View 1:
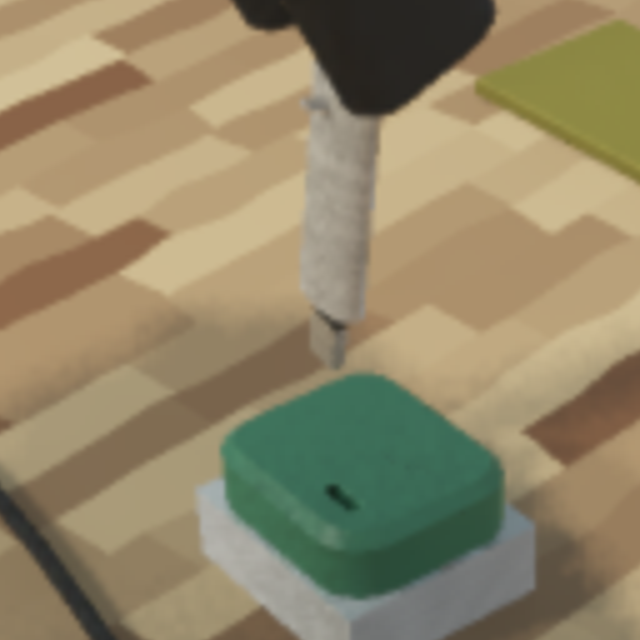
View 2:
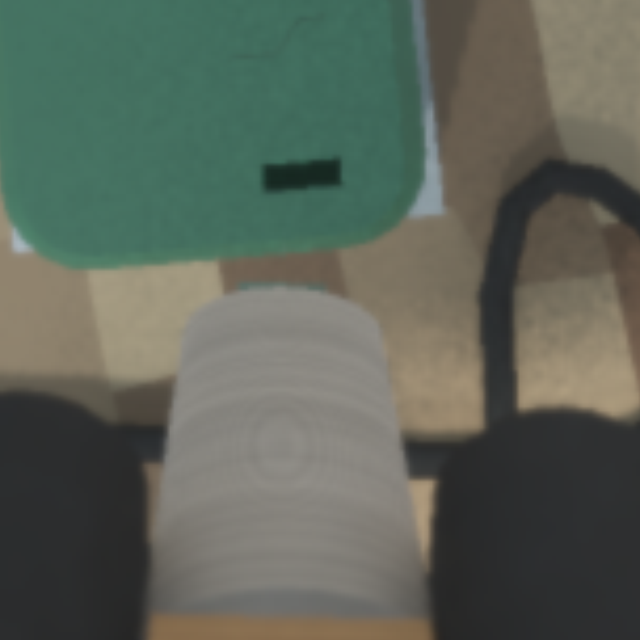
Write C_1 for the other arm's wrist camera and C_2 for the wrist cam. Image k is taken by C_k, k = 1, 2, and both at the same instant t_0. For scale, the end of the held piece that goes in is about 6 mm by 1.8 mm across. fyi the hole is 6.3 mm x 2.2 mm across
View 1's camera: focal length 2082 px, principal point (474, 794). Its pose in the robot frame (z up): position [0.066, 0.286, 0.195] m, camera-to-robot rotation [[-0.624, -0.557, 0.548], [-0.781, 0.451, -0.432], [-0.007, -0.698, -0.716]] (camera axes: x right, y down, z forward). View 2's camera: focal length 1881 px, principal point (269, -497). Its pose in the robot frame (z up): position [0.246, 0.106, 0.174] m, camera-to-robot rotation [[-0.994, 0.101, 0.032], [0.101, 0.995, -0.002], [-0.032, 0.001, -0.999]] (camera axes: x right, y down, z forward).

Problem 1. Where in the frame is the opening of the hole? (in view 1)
(343, 497)
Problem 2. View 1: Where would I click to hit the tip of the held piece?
(326, 358)
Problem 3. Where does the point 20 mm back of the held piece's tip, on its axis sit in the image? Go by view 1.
(337, 216)
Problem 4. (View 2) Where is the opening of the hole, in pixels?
(302, 175)
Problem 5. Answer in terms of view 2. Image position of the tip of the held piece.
(281, 295)
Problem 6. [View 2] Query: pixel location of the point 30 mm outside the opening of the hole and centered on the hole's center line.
(295, 341)
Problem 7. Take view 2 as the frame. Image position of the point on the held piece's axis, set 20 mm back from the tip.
(283, 394)
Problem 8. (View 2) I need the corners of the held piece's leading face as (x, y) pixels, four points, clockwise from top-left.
(243, 282), (320, 283), (320, 308), (242, 307)
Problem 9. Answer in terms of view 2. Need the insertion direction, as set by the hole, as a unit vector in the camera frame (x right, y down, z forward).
[0.03, 0.00, 1.00]
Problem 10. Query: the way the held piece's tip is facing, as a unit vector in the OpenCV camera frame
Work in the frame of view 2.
[0.00, 0.13, 0.99]
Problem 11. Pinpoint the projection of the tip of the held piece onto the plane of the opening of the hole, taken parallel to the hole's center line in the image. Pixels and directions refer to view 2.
(288, 182)
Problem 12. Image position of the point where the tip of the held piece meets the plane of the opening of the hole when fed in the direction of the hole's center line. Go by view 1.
(335, 494)
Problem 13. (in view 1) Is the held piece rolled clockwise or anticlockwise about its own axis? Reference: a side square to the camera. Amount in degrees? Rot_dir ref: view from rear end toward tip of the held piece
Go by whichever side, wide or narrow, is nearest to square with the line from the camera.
Can't tell exactly from this view: somewhere between 10° anticlockwise and 53° anticlockwise. A closer look or another angle would help.
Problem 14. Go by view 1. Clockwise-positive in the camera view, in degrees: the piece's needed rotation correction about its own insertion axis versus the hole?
-7°
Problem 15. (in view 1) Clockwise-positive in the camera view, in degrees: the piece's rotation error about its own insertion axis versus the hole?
7°
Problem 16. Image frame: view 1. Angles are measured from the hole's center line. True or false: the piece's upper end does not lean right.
false
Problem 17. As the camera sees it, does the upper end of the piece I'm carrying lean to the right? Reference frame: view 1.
Yes
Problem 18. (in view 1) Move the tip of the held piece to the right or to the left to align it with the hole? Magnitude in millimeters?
right, 1 mm
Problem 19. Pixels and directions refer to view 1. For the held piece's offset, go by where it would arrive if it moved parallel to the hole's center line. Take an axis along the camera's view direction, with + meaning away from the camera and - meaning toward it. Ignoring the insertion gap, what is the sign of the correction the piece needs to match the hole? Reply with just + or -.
-
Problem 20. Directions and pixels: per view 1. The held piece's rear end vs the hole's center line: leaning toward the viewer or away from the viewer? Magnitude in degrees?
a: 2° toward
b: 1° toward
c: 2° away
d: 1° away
c
